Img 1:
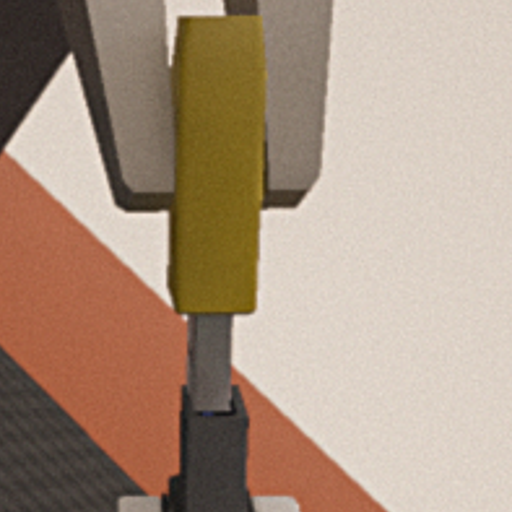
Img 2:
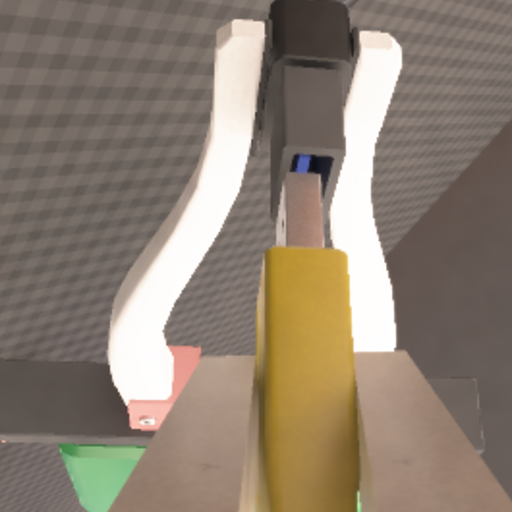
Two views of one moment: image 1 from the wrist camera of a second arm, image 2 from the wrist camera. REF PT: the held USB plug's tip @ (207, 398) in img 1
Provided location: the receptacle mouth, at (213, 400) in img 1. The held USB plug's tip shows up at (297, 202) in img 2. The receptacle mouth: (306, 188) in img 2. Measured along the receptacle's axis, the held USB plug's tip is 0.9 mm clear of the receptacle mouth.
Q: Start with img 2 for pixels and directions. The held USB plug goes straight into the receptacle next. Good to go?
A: No. Shift the held USB plug 1 mm to the right and 2 mm nearer to the camera. Then push it straight in.
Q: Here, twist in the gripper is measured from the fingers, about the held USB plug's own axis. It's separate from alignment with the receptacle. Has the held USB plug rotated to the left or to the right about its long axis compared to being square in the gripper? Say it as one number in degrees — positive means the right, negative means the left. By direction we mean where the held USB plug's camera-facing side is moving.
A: +8
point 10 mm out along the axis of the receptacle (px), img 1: (215, 322)
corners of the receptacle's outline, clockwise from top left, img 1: (190, 386), (229, 386), (238, 415), (196, 415)
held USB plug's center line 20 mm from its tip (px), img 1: (212, 235)
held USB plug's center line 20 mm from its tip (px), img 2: (301, 338)
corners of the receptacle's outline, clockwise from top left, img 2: (293, 153), (334, 156), (317, 219), (280, 216)
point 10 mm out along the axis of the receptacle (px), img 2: (308, 253)
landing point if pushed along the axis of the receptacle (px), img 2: (297, 196)
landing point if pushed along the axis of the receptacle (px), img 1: (207, 404)
